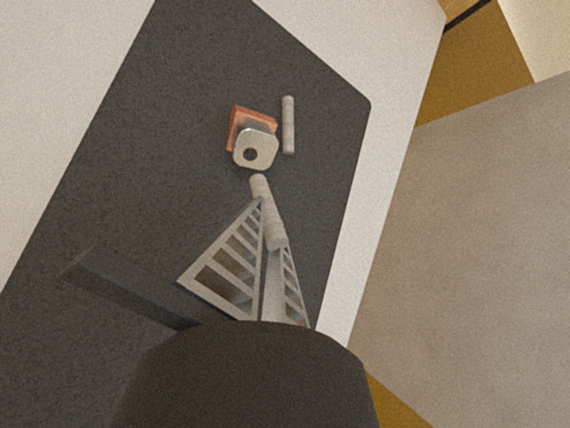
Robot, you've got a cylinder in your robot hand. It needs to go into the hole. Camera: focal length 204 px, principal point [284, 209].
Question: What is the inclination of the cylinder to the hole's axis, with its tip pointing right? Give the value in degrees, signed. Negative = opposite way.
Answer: -2
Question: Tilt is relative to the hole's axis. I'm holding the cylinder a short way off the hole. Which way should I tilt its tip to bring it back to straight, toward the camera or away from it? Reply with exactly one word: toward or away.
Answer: away
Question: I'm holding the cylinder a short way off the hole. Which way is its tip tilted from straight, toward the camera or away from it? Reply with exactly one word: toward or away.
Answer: toward
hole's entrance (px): [250, 154]
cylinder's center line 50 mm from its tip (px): [272, 228]
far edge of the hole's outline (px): [251, 160]
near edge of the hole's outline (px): [248, 147]
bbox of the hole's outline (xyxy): [242, 147, 257, 161]
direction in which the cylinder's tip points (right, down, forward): [-0.28, -0.69, 0.67]
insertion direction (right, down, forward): [-0.25, -0.68, 0.69]
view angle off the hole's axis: 30 deg
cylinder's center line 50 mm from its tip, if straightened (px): [270, 227]
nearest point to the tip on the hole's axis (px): [257, 179]
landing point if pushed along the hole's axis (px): [250, 155]
